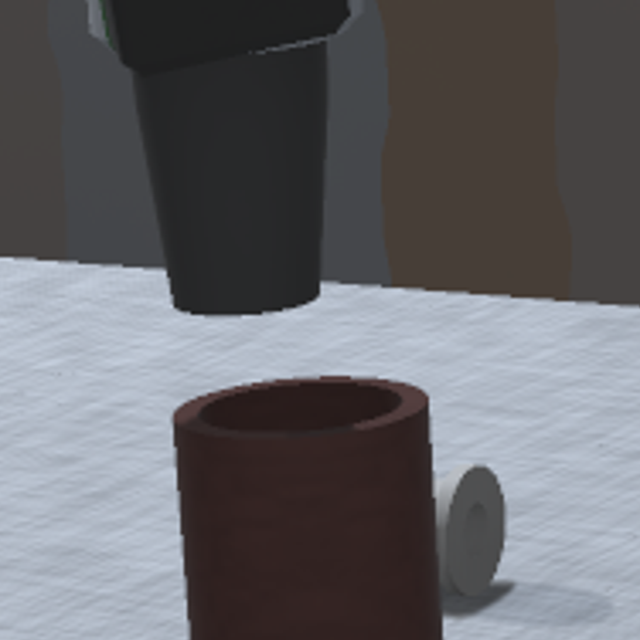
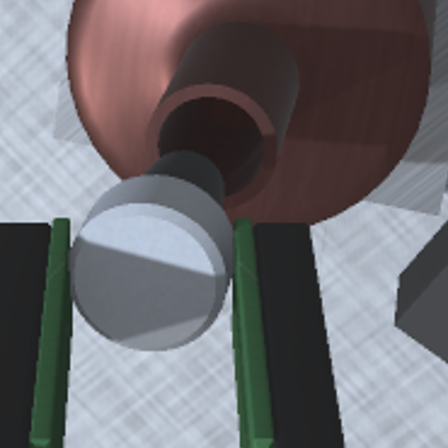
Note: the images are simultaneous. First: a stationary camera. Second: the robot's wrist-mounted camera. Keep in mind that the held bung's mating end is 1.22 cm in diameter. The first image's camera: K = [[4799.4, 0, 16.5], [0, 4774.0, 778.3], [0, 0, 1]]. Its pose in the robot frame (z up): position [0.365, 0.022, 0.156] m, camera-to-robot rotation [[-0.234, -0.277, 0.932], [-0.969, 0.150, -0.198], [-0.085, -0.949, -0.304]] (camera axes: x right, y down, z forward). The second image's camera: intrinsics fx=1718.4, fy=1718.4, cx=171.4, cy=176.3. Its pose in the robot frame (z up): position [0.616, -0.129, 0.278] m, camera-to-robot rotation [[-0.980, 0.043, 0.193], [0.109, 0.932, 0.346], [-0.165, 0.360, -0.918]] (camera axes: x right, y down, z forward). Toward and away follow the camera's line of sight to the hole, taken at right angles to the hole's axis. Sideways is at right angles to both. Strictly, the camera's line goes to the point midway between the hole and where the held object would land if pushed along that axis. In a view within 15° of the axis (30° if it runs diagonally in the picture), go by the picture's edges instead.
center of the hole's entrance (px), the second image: (210, 147)
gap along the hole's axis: 6.9 mm
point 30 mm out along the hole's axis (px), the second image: (169, 246)
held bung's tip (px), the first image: (246, 299)
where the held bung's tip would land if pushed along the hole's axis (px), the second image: (194, 167)
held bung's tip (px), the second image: (185, 187)
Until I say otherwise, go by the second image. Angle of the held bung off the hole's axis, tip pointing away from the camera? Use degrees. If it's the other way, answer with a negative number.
0.0
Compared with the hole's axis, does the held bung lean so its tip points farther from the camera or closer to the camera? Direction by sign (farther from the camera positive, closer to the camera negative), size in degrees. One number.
0.0
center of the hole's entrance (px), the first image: (300, 406)
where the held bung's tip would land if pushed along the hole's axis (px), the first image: (254, 404)
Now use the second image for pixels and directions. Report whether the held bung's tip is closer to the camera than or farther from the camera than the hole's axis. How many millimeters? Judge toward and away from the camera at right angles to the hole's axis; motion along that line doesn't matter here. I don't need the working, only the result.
farther, 3.2 mm
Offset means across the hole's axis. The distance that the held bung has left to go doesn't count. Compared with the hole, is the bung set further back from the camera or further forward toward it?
Further back
